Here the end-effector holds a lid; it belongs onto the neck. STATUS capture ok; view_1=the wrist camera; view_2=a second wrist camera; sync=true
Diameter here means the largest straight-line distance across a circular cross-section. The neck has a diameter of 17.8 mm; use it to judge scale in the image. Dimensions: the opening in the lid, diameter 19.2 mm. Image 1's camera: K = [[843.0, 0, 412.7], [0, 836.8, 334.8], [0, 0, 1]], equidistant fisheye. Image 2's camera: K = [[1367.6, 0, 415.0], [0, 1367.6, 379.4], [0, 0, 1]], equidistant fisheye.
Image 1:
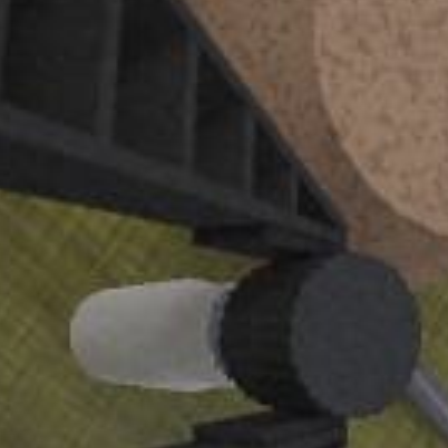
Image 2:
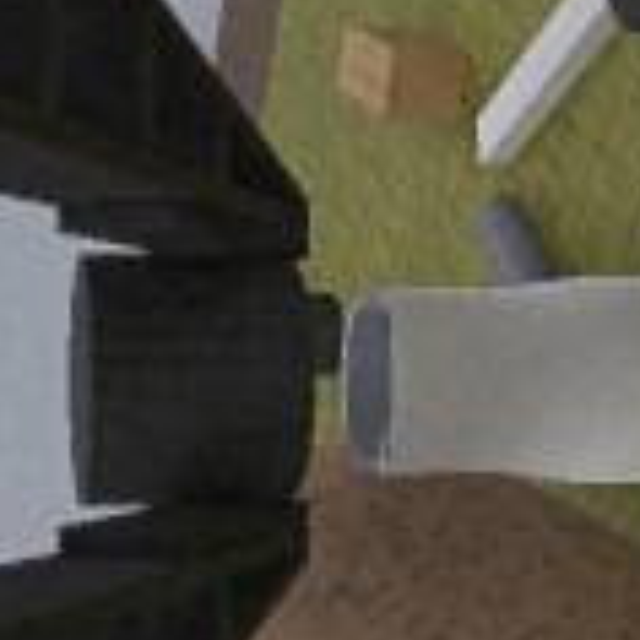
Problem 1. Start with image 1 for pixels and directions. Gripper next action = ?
It's lined up and straight, so guide it straight on.
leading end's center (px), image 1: x=283, y=335
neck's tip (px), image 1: x=255, y=334
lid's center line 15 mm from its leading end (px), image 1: x=341, y=335
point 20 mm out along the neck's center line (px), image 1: x=328, y=334
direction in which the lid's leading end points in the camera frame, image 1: [-0.67, 0.00, 0.75]
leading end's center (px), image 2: x=284, y=379
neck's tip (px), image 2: x=365, y=380
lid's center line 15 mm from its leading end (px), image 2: x=124, y=379
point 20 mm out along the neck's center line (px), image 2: x=155, y=381
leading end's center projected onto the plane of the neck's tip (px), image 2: x=365, y=379
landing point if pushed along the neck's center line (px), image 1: x=256, y=335
